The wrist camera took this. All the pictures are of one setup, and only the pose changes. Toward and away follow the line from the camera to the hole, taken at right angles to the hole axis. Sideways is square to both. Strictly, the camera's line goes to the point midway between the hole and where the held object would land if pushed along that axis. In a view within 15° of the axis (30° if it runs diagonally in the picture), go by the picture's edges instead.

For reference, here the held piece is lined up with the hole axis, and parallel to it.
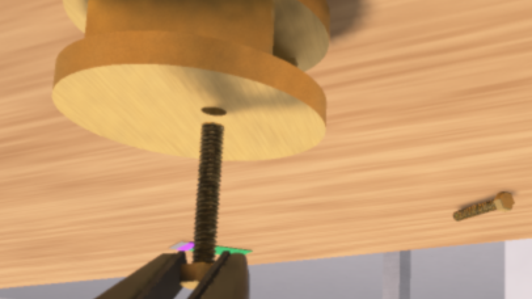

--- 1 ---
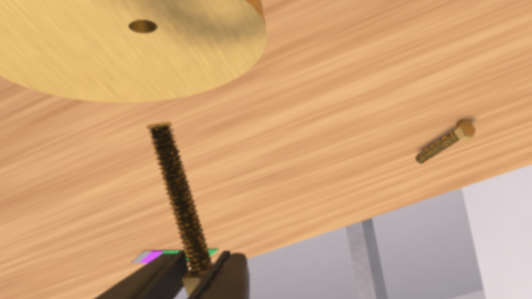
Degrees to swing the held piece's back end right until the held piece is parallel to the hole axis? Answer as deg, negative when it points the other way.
-8
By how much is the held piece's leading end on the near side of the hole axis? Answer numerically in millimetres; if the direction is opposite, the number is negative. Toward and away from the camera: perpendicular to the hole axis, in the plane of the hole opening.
0.1
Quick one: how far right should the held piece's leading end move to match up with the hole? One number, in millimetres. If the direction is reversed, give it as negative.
-0.1
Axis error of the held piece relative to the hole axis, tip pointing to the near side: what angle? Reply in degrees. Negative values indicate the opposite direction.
28
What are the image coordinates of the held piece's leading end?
[158, 123]
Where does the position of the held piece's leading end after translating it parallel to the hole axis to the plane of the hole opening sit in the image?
[143, 26]
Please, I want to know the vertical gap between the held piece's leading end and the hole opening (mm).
21.2

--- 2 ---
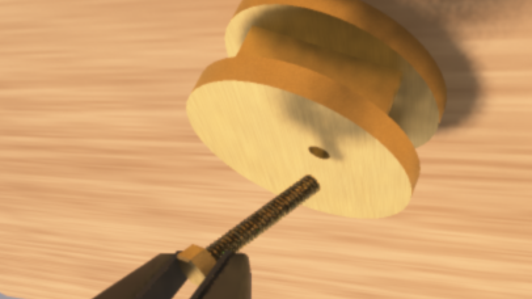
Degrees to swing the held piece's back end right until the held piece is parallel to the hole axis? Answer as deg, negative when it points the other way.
25
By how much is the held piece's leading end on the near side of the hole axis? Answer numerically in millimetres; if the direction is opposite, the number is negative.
0.0
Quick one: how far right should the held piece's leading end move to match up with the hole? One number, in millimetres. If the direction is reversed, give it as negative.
-1.5
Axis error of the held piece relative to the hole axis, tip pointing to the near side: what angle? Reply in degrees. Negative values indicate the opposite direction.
-8
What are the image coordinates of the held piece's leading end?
[313, 182]
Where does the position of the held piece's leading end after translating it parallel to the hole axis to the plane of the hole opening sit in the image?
[325, 155]
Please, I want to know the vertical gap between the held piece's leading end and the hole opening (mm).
7.7

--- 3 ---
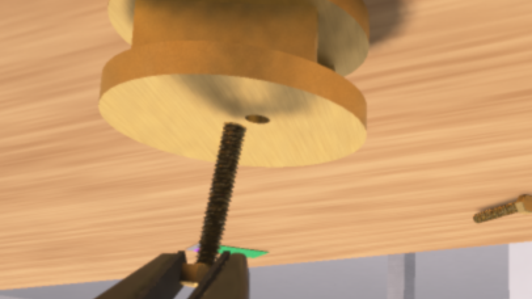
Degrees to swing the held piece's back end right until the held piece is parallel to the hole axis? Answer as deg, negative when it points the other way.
8
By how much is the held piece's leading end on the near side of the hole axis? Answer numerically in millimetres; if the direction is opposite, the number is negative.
1.0
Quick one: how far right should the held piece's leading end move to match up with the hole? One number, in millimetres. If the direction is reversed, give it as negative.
4.5
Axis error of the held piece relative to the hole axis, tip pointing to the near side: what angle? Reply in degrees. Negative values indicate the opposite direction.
6
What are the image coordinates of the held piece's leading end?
[235, 125]
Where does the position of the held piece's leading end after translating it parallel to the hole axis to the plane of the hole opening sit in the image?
[236, 115]
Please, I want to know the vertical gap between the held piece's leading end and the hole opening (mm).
2.3

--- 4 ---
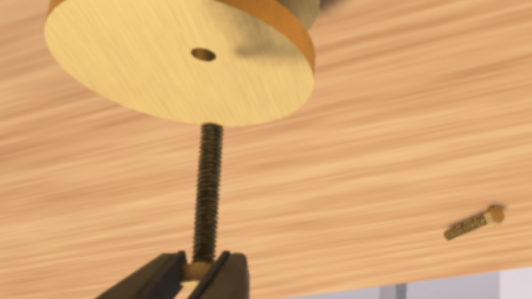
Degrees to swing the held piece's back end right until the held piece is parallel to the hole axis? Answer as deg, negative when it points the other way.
-3
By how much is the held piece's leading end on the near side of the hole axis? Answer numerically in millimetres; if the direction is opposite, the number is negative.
-0.2
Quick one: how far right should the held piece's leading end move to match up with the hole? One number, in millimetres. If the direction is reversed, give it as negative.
-3.5
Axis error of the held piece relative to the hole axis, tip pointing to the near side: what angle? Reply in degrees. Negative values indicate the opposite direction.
6
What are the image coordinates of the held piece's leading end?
[212, 125]
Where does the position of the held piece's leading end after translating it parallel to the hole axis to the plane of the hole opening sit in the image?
[220, 58]
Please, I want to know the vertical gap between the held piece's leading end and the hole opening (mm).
16.8
